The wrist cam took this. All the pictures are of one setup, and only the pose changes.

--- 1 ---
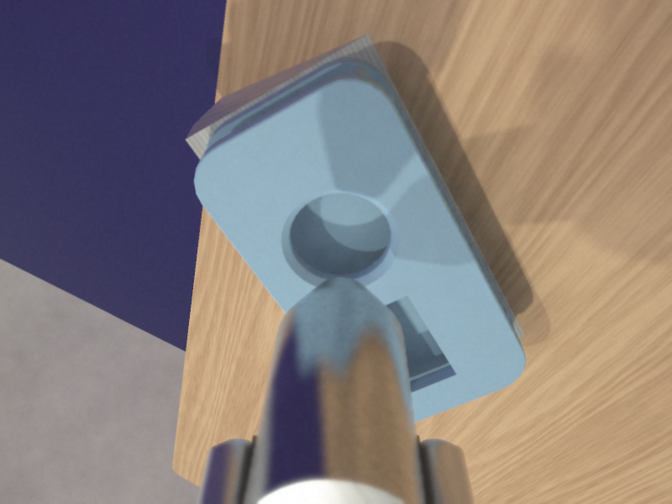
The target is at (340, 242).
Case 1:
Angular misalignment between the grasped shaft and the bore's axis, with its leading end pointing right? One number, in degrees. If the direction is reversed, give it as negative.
+1
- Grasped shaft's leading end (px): (341, 304)
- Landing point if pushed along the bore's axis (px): (340, 250)
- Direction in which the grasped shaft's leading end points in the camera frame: [0.02, -0.45, 0.89]

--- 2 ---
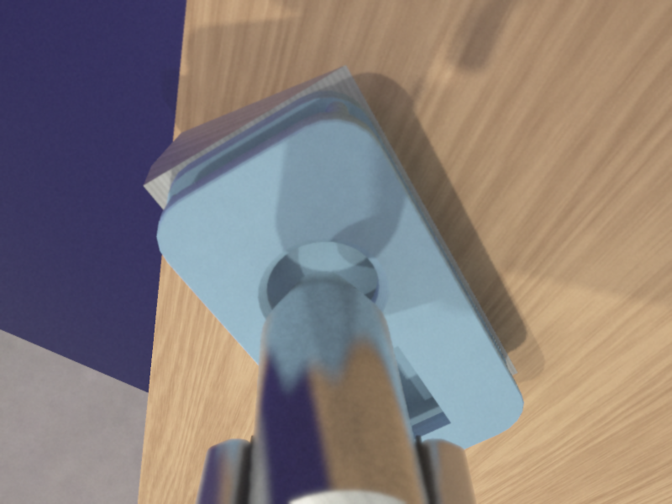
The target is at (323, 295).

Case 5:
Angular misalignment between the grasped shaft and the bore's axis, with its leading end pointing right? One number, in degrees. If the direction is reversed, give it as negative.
+1
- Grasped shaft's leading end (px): (322, 297)
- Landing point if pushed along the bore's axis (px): (321, 288)
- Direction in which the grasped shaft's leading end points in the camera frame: [-0.06, -0.49, 0.87]

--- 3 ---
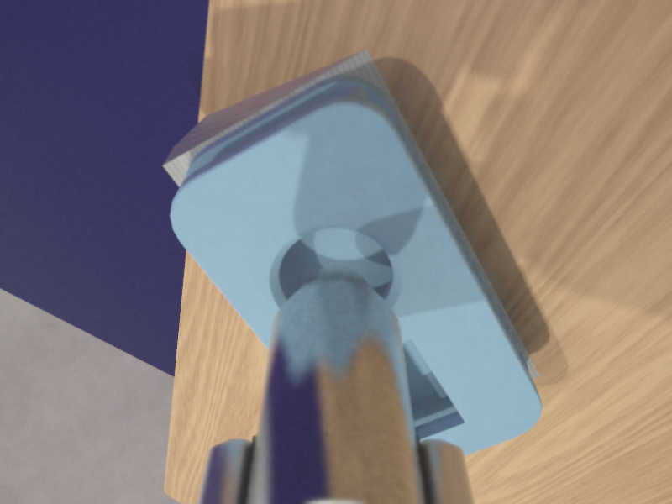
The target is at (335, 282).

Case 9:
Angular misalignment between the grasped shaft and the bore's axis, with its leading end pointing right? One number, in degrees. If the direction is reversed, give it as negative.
0
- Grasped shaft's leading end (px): (335, 292)
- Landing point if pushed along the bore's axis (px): (335, 282)
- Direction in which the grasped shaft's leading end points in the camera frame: [0.00, -0.53, 0.85]

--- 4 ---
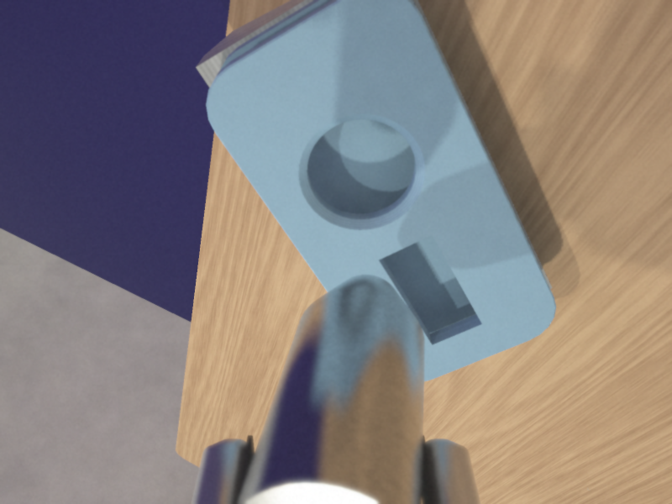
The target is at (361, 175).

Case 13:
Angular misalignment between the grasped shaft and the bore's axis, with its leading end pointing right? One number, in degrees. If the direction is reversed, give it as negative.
+8
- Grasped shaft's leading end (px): (367, 301)
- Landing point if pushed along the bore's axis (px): (363, 247)
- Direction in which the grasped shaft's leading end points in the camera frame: [0.14, -0.47, 0.87]

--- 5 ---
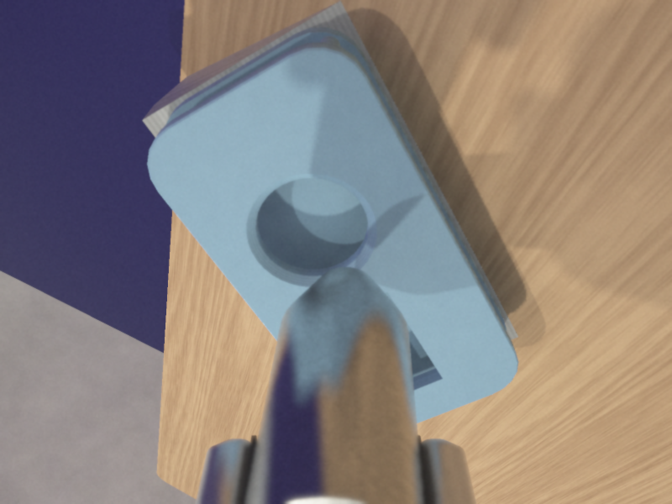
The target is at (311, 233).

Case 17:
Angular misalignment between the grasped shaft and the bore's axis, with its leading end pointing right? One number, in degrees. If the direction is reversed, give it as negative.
+3
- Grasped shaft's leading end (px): (346, 293)
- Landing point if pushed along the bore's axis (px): (345, 265)
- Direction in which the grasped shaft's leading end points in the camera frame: [0.05, -0.52, 0.85]

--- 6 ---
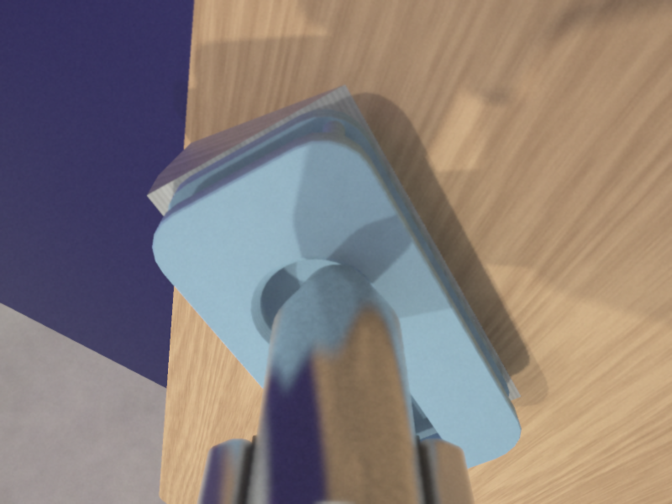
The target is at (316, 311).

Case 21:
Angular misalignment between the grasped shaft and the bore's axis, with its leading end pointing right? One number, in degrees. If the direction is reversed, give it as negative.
0
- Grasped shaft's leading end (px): (336, 290)
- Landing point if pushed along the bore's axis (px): (336, 284)
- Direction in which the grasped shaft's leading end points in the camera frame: [0.00, -0.53, 0.85]

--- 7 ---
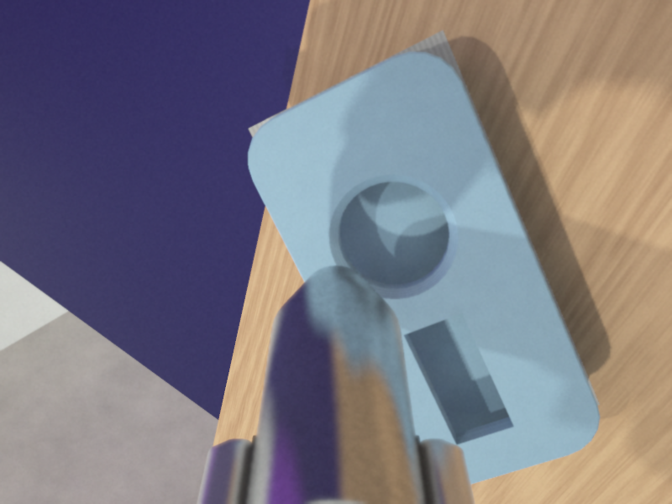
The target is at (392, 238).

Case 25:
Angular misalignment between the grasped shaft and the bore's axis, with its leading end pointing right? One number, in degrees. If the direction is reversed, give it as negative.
-13
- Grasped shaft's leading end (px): (335, 292)
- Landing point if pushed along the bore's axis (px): (343, 274)
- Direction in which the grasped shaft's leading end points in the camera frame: [0.00, -0.53, 0.85]

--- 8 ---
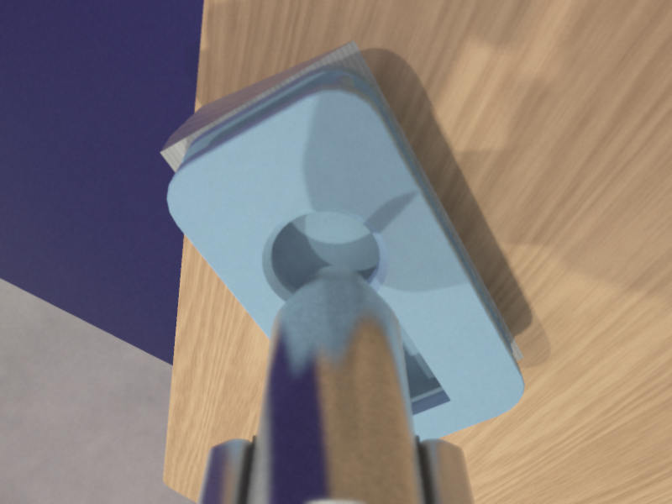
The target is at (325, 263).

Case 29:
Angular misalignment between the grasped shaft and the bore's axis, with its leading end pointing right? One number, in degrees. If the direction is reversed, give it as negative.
0
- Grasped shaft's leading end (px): (335, 292)
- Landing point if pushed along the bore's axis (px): (335, 263)
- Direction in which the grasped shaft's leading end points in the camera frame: [0.00, -0.53, 0.85]
